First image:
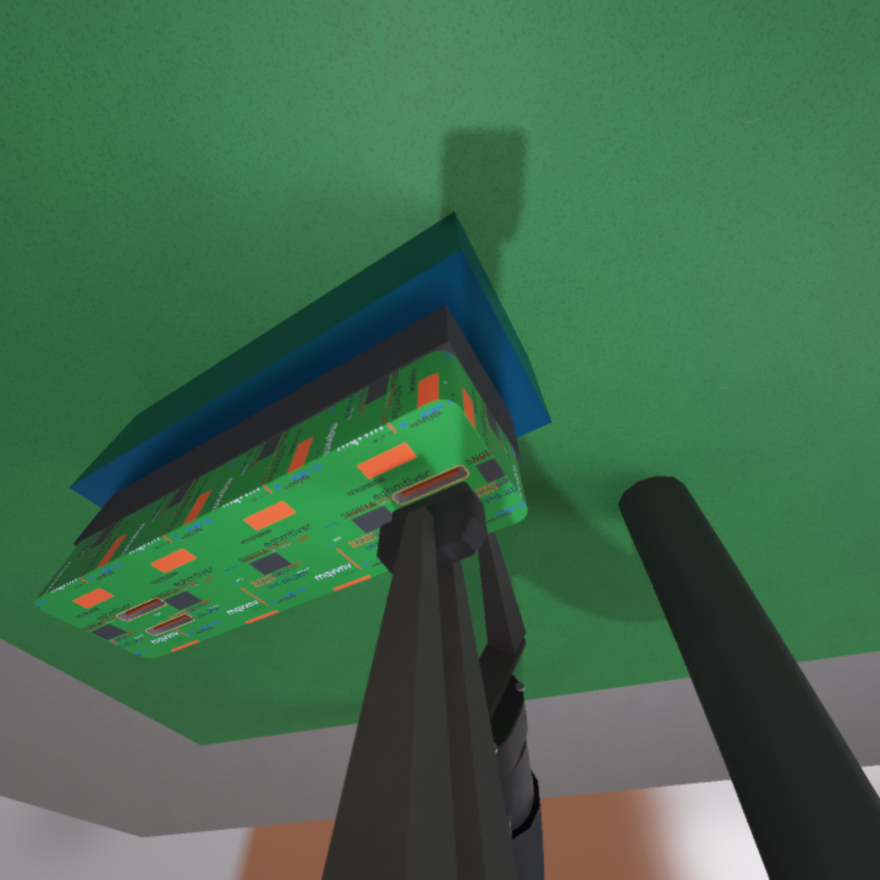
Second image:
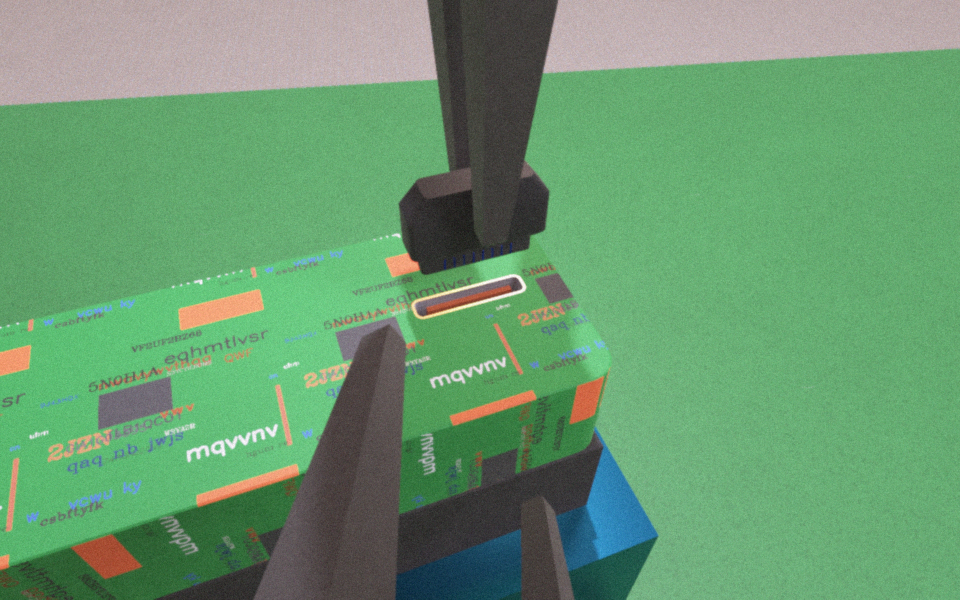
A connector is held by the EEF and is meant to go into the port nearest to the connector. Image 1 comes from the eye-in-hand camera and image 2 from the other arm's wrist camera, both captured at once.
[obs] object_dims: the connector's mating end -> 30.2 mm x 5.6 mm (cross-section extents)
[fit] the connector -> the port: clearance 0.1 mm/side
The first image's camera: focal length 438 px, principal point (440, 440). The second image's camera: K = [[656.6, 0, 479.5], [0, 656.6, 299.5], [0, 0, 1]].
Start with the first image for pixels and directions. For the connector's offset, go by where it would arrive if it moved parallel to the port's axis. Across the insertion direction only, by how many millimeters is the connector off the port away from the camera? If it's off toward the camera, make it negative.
-3.8 mm

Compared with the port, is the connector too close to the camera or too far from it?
Too close
